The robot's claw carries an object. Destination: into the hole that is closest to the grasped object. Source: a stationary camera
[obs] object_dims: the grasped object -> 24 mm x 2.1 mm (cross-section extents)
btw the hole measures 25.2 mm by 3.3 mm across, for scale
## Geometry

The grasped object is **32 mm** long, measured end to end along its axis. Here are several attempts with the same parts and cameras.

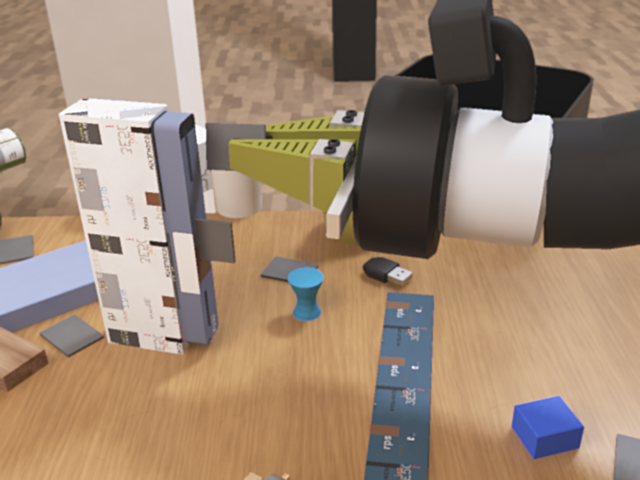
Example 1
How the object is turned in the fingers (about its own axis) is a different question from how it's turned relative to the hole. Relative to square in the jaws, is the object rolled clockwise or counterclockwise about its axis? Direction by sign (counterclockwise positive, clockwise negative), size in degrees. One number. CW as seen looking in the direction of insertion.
-17

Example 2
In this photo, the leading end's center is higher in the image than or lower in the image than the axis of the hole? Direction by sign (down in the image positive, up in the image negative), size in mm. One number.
-7.4

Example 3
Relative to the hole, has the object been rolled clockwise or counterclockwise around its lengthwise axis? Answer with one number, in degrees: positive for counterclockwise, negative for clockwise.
-17

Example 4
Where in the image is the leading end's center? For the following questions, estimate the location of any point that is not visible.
[206, 146]

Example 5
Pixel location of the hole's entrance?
[189, 159]

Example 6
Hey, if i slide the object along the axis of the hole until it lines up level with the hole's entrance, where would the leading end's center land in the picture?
[201, 145]

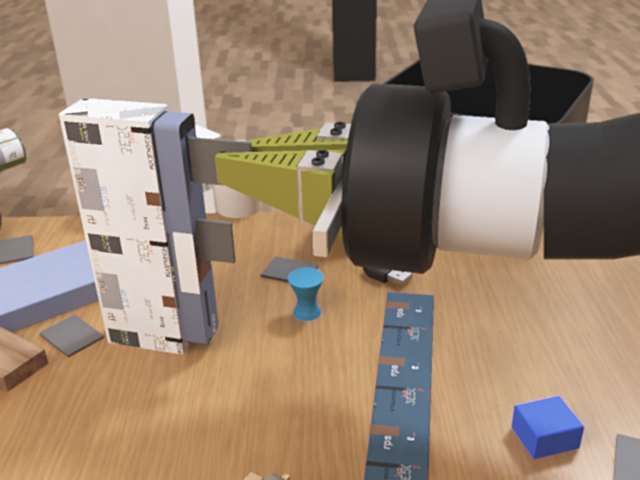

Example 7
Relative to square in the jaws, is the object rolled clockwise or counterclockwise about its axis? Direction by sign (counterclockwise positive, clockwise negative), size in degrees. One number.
0

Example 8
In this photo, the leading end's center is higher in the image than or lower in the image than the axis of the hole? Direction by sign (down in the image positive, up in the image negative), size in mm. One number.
0.0

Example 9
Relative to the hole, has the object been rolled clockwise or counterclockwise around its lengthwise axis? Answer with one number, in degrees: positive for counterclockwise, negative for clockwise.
0

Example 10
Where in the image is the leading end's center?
[191, 159]

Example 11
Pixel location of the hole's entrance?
[189, 159]

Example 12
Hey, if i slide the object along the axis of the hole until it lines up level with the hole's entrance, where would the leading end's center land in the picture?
[189, 159]

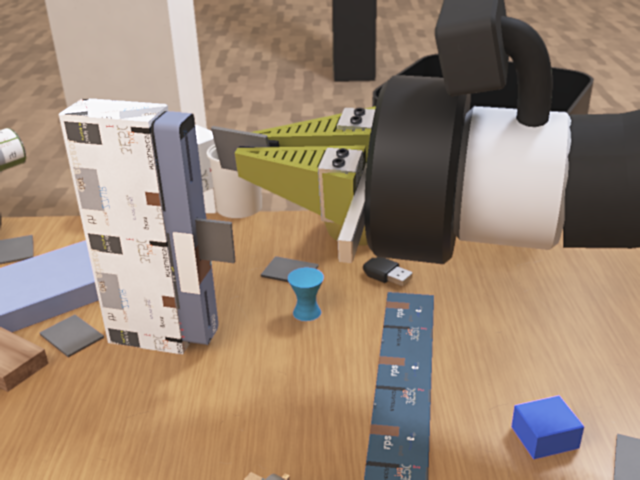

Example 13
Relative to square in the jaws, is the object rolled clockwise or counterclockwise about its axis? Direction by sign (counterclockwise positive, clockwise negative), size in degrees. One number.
2

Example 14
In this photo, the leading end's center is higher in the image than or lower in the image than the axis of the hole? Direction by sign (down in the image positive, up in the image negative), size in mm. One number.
-7.2

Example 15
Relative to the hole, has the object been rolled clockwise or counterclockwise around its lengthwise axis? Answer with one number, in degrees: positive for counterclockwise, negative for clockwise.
11

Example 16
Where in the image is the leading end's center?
[216, 147]

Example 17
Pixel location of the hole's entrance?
[189, 159]

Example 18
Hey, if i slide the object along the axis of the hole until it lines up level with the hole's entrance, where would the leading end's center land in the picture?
[197, 145]

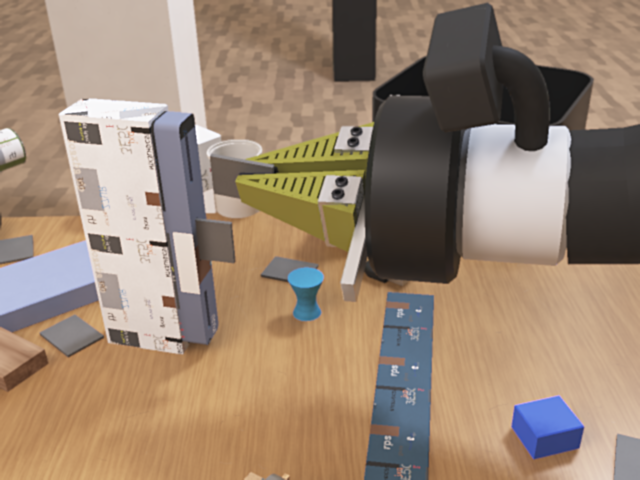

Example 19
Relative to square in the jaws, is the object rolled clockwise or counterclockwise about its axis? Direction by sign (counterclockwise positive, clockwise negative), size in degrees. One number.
-4

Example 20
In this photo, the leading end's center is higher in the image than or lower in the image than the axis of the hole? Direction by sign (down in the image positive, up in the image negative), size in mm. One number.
6.0

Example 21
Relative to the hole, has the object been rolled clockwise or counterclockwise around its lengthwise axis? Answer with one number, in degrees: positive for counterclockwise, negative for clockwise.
12

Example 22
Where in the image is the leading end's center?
[212, 174]

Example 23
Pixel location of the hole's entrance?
[189, 159]

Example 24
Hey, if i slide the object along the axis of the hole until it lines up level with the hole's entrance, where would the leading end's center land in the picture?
[190, 172]

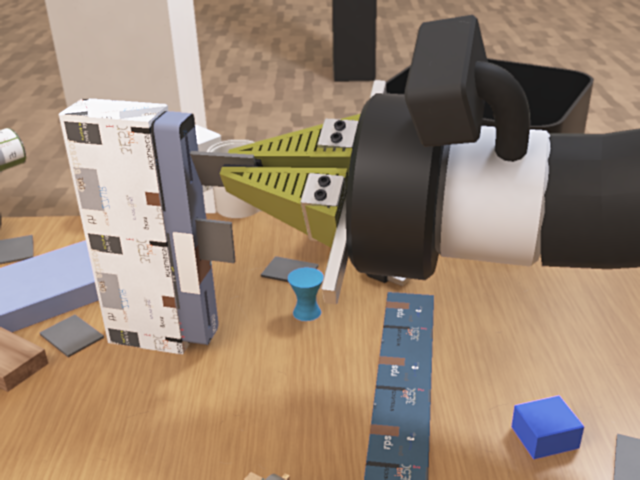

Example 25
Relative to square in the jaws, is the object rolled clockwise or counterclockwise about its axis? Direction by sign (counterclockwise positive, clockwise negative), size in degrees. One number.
0

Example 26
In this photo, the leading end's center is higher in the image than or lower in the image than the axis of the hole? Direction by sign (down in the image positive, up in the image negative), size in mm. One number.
4.1

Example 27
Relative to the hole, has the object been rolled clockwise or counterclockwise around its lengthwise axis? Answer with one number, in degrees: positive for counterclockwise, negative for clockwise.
24

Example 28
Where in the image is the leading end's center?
[196, 168]

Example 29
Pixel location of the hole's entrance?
[189, 159]

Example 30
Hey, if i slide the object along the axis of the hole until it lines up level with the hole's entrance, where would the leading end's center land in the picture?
[192, 168]

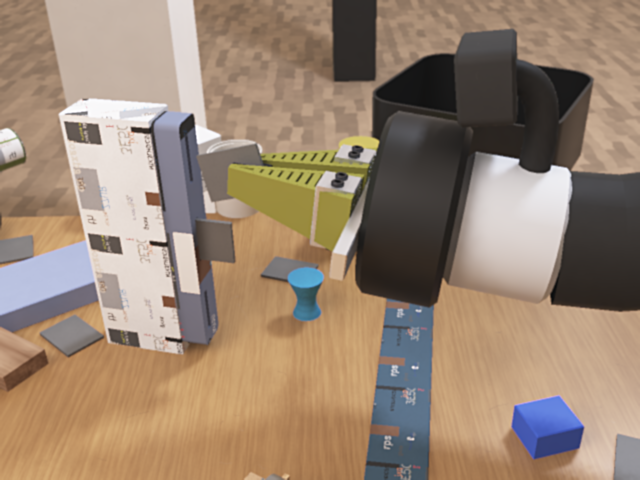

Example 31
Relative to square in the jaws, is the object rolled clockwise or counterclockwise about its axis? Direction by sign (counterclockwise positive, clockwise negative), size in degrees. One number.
-4

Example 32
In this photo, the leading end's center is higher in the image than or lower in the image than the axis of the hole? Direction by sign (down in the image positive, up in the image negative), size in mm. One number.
8.7

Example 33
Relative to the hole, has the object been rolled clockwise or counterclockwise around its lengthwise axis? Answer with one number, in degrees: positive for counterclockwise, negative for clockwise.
-8

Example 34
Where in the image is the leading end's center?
[204, 178]

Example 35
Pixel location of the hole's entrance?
[189, 159]

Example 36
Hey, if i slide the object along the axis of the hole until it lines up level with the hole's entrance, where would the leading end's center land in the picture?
[183, 176]

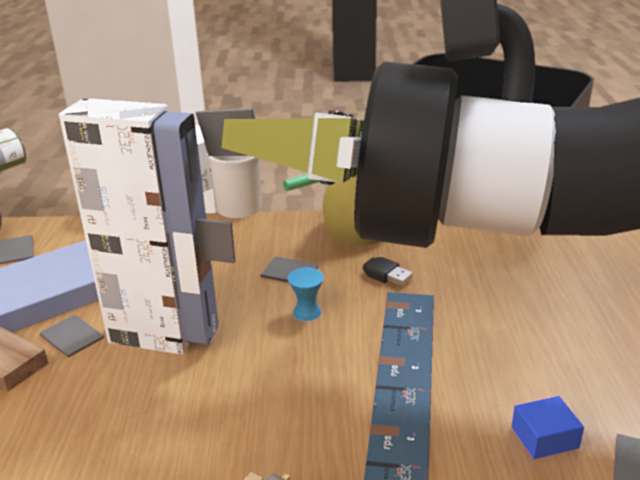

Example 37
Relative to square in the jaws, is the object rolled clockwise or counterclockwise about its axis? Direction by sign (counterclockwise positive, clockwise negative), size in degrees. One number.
24

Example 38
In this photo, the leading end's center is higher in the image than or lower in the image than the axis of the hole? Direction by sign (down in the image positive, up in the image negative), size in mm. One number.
-13.2

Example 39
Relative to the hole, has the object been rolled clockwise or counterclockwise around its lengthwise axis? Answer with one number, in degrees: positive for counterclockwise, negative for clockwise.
3

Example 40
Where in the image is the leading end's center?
[202, 134]

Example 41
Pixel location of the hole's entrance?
[189, 159]

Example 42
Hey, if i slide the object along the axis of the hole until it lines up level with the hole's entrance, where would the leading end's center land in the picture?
[198, 133]

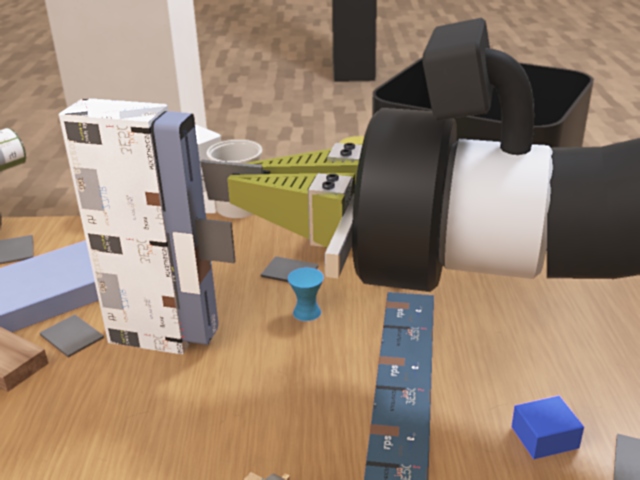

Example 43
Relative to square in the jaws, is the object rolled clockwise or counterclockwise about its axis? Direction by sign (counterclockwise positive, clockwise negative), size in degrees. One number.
10

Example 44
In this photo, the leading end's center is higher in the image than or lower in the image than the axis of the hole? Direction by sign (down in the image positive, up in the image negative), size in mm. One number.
9.5

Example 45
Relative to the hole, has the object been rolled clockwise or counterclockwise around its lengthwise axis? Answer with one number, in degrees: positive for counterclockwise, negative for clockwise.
10

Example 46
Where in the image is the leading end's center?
[204, 180]

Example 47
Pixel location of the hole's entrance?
[189, 159]

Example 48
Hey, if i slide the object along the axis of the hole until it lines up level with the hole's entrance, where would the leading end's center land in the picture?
[196, 179]
